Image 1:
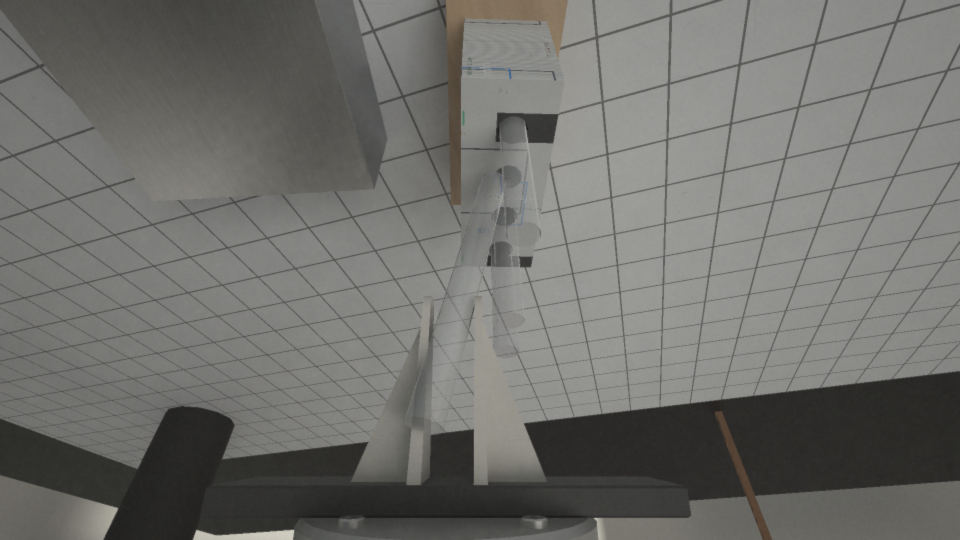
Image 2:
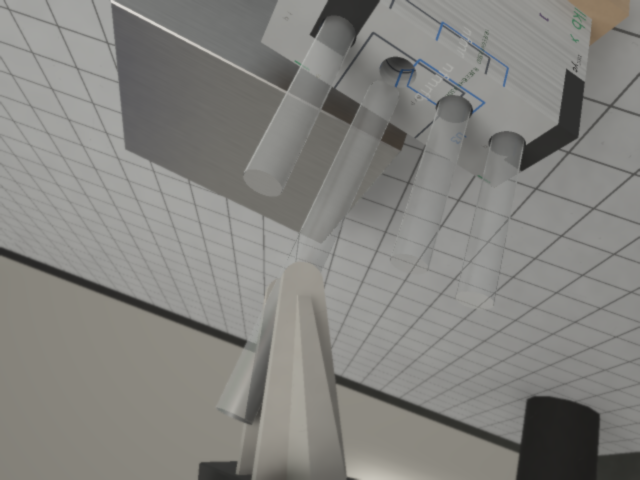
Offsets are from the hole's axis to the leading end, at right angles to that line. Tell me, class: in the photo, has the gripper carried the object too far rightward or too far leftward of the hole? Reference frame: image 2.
It has carried it too far leftward.
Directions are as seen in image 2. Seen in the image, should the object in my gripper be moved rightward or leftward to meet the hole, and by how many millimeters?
Rightward, 1 mm
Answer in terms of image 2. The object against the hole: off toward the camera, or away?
away
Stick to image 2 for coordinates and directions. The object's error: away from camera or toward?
Away from the camera.
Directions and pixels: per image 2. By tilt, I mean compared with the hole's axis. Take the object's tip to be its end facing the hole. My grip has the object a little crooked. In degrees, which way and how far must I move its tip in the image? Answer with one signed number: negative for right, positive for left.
3°
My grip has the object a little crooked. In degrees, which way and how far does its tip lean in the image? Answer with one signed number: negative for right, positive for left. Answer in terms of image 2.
-3°
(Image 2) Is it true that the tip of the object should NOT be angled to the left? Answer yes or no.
no
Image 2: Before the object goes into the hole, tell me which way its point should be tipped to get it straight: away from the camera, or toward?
Away
